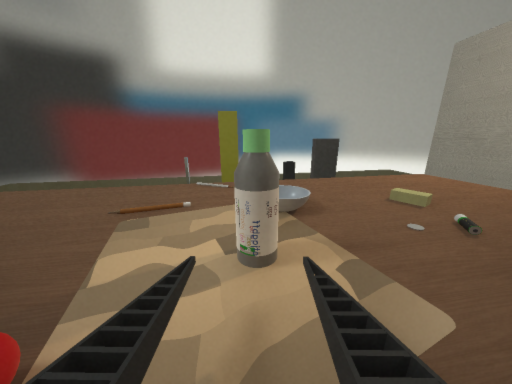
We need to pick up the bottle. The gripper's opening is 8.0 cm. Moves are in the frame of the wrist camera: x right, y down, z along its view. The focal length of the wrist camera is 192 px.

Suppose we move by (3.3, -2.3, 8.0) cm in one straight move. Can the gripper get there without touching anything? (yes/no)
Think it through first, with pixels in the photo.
Path of the gripper's tip: (248, 259) to (279, 215)
Height above the table: 5.2 cm to 5.2 cm
After 7.3 cm, a finger hits the bottle at (238, 218).
Answer: no
